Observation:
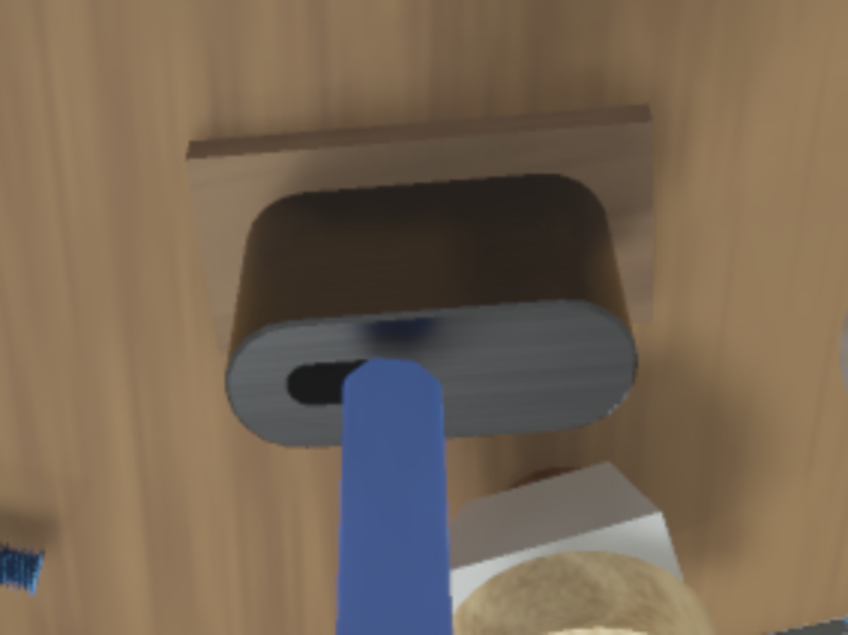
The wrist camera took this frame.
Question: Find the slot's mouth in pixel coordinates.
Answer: (336, 383)
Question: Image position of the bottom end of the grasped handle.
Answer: (392, 370)
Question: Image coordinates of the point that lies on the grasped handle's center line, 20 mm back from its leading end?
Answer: (393, 472)
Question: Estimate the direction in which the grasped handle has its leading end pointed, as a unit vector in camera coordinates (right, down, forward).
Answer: [-0.01, -0.63, 0.78]
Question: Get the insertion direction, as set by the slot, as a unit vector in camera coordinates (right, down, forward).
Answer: [0.00, -0.58, 0.81]
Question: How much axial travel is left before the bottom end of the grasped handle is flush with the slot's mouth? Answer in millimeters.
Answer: 3.8 mm
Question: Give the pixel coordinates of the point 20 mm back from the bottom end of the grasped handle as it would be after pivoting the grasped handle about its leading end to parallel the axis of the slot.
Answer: (392, 464)
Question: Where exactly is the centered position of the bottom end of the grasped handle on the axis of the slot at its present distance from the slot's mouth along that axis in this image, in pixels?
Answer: (336, 399)
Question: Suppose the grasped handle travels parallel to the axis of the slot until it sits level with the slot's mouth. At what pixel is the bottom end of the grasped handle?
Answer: (392, 353)
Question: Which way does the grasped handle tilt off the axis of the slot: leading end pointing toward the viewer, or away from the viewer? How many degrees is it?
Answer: 3° toward
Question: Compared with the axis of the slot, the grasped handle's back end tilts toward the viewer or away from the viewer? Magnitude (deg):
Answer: 3° away
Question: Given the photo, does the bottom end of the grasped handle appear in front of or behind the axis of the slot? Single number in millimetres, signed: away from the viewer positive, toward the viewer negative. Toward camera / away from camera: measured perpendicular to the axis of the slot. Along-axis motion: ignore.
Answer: -4.5
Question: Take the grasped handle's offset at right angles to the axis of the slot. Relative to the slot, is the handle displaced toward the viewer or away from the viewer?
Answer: Toward the viewer
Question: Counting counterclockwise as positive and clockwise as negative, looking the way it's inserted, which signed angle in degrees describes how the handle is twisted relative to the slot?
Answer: -11°
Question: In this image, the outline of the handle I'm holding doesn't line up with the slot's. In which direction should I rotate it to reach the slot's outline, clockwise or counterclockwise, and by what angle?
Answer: Counterclockwise, 11°.
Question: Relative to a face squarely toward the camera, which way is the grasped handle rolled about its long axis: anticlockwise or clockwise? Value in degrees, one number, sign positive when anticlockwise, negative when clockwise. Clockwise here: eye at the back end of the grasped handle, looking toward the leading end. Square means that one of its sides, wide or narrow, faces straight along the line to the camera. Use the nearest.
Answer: -6
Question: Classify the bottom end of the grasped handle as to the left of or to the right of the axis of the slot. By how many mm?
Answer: 6.8 mm right
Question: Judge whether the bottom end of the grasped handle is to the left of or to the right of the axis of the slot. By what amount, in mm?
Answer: 6.8 mm right
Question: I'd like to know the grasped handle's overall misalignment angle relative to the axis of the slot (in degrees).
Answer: 3
